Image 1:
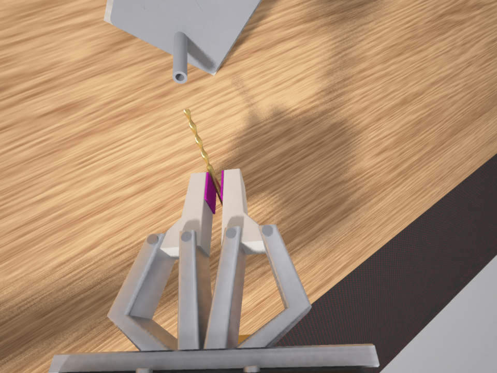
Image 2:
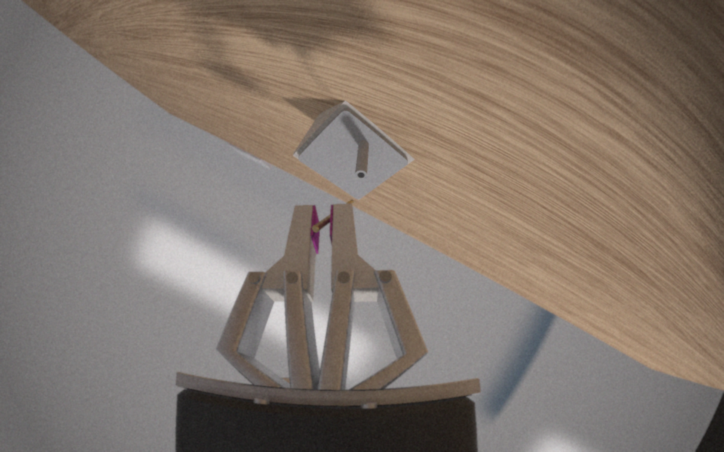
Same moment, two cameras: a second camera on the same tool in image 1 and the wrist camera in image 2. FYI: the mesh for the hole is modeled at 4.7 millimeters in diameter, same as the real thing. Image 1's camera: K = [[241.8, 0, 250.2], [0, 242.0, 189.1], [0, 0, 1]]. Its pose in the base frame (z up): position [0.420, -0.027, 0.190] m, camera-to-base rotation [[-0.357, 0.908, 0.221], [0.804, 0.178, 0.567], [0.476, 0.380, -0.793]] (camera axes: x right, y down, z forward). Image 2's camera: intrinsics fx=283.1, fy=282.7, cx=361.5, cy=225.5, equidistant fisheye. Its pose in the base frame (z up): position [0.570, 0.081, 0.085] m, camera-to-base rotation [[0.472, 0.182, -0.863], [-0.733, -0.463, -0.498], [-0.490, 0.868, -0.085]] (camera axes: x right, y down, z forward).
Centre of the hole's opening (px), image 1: [179, 77]
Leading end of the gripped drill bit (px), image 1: [186, 109]
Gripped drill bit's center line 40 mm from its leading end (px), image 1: [215, 182]
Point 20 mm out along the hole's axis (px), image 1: [179, 103]
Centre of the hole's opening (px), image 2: [361, 175]
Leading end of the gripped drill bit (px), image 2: [352, 201]
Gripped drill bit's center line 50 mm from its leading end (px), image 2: [320, 225]
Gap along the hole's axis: 24.6 mm
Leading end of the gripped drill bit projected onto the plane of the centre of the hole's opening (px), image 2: [355, 174]
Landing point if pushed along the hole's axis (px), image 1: [186, 77]
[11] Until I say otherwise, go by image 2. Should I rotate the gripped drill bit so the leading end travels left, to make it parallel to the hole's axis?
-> Yes
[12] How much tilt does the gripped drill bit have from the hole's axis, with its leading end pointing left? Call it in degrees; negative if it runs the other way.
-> -14
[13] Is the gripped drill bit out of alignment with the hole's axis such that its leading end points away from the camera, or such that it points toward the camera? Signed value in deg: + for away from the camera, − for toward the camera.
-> +32
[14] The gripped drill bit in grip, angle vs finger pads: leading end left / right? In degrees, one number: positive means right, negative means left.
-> +15
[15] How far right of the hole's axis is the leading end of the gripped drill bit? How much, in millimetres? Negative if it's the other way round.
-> -3.5
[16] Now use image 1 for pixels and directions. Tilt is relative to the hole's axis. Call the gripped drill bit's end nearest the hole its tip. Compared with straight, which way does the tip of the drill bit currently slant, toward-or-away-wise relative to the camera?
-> Toward the camera
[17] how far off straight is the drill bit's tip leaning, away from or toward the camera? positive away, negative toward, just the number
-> -27°
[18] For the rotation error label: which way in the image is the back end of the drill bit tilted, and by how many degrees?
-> Right, 23°
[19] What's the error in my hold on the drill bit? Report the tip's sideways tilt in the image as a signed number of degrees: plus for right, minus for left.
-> -23°
